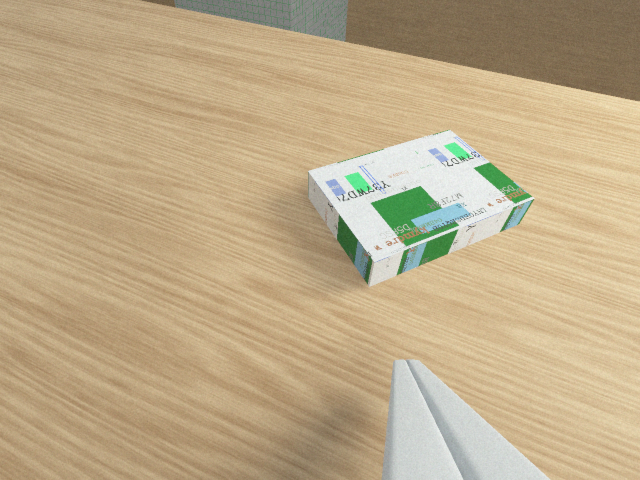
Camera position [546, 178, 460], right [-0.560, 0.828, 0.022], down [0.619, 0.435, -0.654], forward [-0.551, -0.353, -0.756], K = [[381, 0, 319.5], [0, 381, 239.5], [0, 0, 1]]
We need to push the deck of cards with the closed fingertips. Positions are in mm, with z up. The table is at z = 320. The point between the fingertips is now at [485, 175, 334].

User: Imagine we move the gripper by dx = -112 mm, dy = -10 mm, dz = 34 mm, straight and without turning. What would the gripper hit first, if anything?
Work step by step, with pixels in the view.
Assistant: Path of the gripper's tip: [404, 367] to [508, 120]
Height above the table: 14 mm to 48 mm
Nothing is in the way.
Answer: Nothing
